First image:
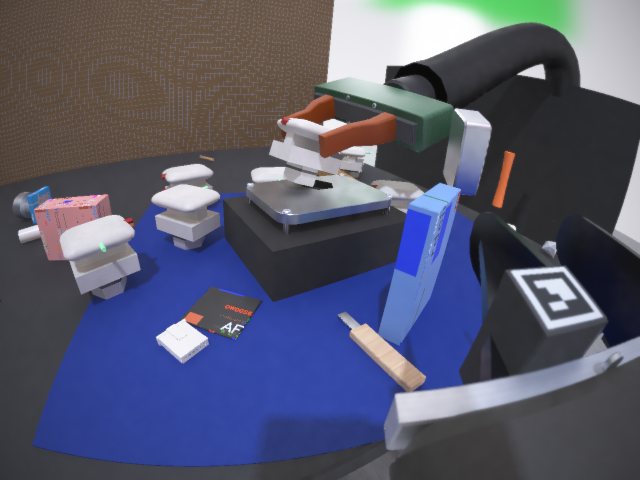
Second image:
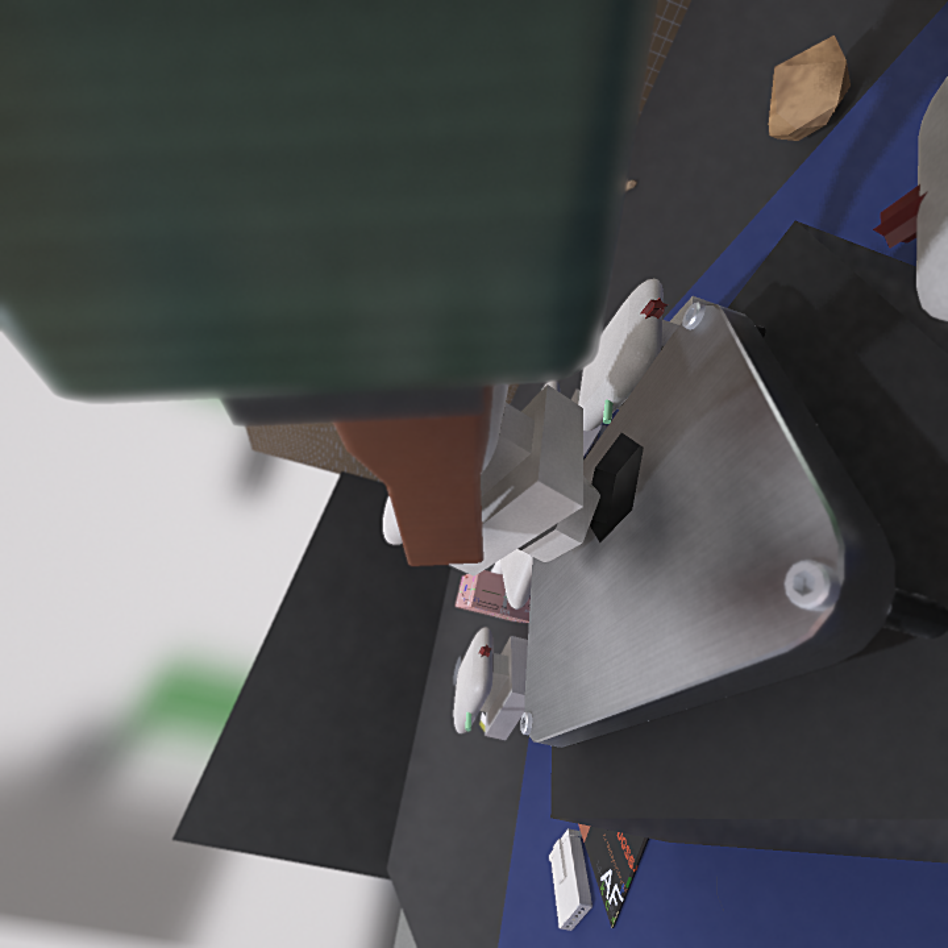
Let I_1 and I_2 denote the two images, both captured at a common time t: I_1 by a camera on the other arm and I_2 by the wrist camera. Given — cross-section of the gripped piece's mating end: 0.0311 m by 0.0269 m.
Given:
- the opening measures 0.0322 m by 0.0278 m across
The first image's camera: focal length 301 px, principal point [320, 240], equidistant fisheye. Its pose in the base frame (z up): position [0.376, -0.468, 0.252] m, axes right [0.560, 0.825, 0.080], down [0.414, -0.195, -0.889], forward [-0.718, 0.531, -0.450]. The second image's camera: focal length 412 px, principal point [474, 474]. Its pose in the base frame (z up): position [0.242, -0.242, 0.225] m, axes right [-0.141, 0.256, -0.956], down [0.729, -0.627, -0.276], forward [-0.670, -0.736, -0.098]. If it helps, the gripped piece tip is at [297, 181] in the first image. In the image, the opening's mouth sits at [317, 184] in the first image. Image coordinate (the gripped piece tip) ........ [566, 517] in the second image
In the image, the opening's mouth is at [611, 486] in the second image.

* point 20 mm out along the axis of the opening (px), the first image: [318, 162]
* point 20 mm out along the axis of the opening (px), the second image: [543, 466]
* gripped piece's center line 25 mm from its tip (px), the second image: [500, 481]
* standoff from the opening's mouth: 4.3 mm
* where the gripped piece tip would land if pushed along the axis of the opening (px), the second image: [579, 521]
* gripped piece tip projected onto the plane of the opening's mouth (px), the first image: [297, 186]

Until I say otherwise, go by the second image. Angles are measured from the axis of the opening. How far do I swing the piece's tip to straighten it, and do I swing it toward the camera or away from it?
11.4°, toward the camera

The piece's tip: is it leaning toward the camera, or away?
away

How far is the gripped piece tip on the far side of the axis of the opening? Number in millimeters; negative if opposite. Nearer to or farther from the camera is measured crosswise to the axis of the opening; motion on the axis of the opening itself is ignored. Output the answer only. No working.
15.4

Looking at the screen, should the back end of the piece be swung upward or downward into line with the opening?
downward

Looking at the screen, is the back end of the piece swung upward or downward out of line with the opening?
upward

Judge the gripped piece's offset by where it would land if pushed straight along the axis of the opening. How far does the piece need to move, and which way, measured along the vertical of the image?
12.5 mm toward the top

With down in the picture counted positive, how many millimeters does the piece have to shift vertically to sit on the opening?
-12.5 mm

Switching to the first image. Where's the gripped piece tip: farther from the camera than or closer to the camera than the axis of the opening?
closer

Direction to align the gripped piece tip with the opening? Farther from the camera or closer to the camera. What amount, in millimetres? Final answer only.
farther, 9.7 mm

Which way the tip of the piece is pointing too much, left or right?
It points too much to the left.
